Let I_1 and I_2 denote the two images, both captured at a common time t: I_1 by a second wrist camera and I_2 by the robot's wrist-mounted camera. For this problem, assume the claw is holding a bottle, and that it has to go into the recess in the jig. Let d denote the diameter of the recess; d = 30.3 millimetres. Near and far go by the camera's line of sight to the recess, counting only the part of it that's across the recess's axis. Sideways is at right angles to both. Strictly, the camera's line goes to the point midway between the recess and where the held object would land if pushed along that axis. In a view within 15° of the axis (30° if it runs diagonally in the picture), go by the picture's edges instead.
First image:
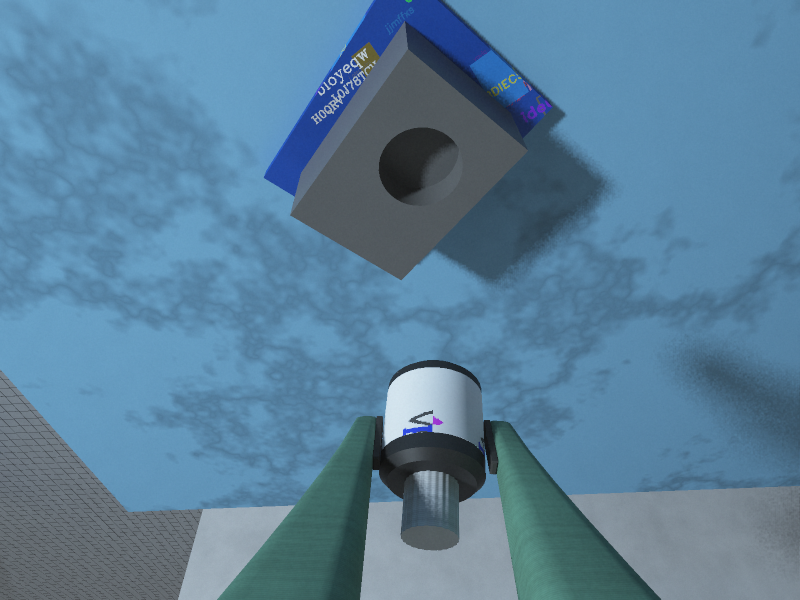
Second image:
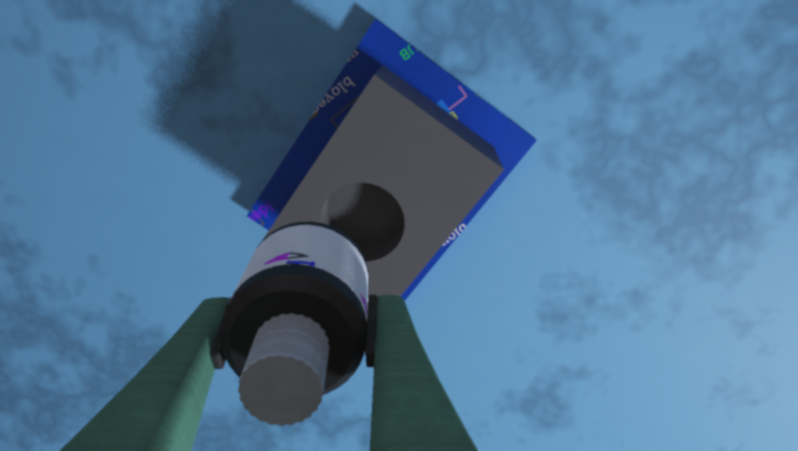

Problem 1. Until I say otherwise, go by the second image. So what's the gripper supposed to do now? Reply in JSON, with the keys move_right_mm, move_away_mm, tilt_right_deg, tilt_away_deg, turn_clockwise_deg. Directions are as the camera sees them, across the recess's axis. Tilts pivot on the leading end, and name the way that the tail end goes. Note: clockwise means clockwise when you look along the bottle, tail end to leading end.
{"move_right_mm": 8.1, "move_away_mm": 18.2, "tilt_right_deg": -5, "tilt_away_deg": 2, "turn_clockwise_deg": 0}
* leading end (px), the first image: (434,385)
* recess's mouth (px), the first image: (420,168)
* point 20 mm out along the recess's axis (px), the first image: (423,197)
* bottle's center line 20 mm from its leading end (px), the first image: (432,451)
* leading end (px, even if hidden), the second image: (310,272)
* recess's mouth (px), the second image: (362,223)
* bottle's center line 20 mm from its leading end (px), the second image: (298,320)
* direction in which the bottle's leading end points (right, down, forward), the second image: [-0.04, -0.35, 0.94]
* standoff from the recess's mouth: 82.9 mm
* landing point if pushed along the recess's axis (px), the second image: (358,169)
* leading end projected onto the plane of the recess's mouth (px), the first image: (419,216)
